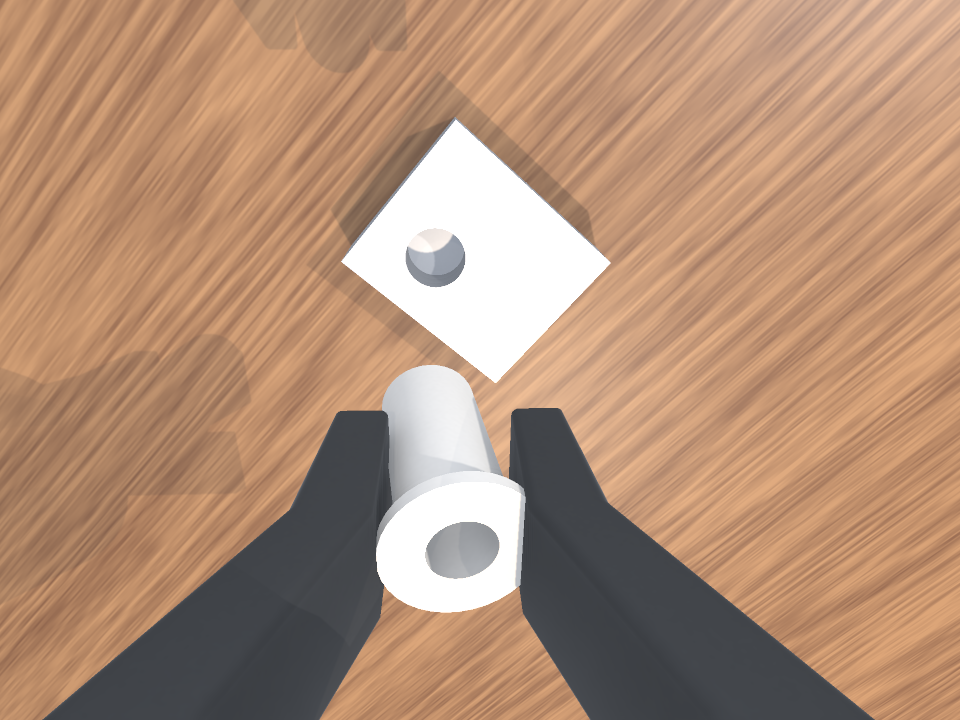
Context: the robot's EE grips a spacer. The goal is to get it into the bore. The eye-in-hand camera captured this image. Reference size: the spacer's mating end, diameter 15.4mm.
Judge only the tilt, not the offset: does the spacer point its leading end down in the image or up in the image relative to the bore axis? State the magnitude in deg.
5° up

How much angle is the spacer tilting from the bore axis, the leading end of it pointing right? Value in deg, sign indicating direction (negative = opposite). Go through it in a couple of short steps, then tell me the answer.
Leading end at (428, 405)
30 mm back along its center line: (457, 528)
If it were straight, that would be at (421, 516)
The difference has a component of 35.3 px right
At about 8.03 px/mm, that's 35.3 / 8.03 = 4.4 mm
Its rear end leans asin(4.4 / 30) = 8° that way, so its leading end points left
=> -8

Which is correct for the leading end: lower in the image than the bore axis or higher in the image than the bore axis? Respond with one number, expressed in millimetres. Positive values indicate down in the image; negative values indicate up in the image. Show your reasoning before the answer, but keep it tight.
Leading end at (428, 405), bore at (435, 258)
Gap along the axis ≈ 80.3 mm
Pushed straight in, it lands at (436, 276)
Its miss has a component of 18.4 px down in the image
Scale that way ≈ 3.47 px/mm
Offset = 18.4 / 3.47 = 5.3 mm
=> 5.3

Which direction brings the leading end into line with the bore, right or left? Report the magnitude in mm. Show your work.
Leading end at (428, 405), bore at (435, 258)
Gap along the axis ≈ 80.3 mm
Pushed straight in, it lands at (436, 276)
Its miss has a component of 0.2 px right
Scale that way ≈ 3.55 px/mm
Offset = 0.2 / 3.55 = 0.1 mm
=> 0.1 mm left
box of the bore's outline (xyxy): [405, 228, 465, 287]
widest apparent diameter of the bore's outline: 60 px
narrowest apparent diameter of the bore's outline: 58 px
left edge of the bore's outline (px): (405, 258)
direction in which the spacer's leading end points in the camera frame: [-0.19, -0.46, 0.87]
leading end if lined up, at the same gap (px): (427, 376)
